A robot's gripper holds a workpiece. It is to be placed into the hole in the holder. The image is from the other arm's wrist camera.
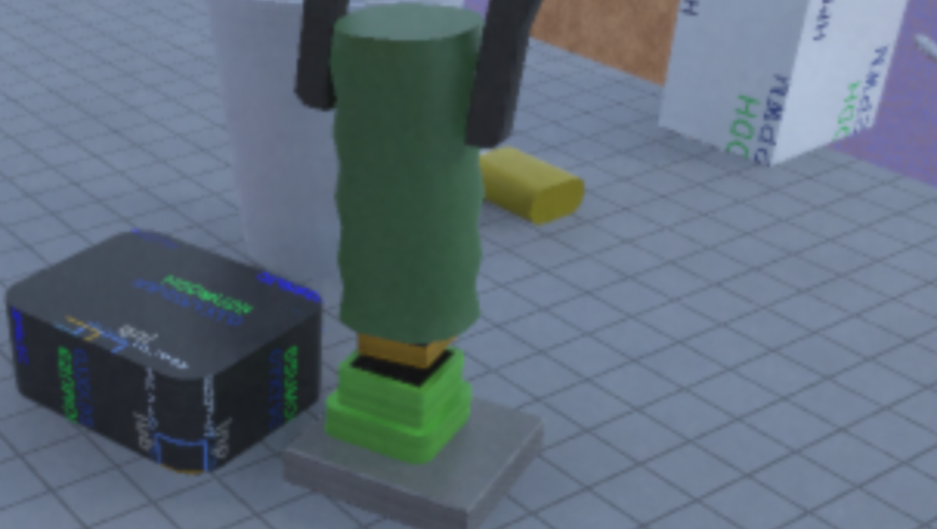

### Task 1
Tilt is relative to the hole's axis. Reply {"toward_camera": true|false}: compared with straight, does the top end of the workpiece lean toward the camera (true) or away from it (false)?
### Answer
{"toward_camera": false}

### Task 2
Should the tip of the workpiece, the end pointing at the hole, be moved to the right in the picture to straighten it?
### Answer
No

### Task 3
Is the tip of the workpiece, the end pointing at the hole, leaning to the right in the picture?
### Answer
Yes

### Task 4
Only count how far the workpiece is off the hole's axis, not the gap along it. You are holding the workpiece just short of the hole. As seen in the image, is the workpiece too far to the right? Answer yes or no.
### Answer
Yes

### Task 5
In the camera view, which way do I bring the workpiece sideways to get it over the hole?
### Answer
To the left

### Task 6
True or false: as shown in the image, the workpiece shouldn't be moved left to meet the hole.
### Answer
False
